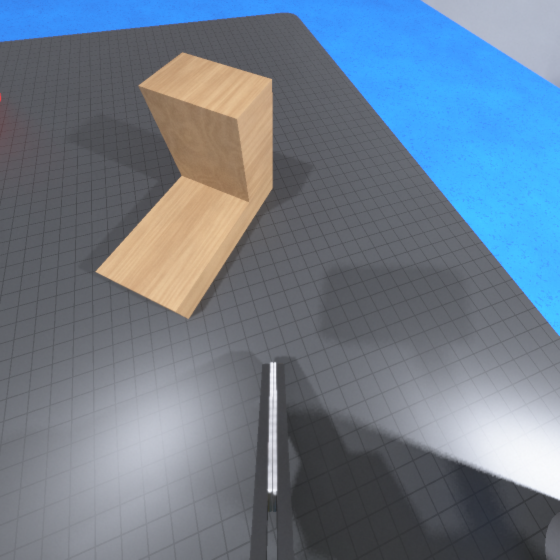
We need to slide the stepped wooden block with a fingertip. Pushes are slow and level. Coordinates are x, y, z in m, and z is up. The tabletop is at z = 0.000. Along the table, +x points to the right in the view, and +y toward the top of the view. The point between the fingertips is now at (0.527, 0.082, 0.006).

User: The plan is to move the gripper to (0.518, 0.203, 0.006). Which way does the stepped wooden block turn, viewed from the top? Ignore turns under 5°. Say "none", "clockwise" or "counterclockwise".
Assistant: counterclockwise

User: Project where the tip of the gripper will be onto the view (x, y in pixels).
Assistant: (262, 177)

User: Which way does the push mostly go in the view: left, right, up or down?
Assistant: up

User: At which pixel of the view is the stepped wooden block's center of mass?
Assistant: (208, 185)

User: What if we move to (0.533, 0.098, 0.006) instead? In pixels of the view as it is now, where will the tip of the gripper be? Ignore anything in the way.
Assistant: (285, 336)
